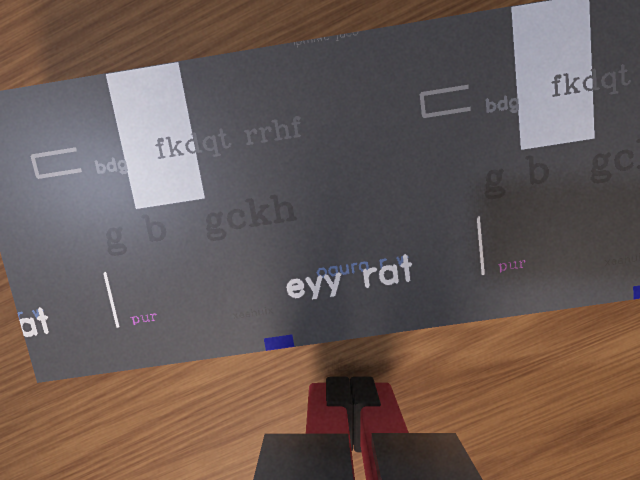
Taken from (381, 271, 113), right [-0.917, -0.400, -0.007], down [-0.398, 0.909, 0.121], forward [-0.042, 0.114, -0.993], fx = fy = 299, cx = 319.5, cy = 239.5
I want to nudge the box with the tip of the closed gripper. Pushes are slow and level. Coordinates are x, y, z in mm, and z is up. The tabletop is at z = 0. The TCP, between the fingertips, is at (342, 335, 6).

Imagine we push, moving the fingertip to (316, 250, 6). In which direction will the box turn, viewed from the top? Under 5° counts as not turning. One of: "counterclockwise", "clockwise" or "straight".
counterclockwise

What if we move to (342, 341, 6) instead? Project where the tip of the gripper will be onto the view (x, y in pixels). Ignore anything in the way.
(342, 412)

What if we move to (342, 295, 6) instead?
(394, 306)

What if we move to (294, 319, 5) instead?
(476, 408)

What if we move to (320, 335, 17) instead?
(408, 442)
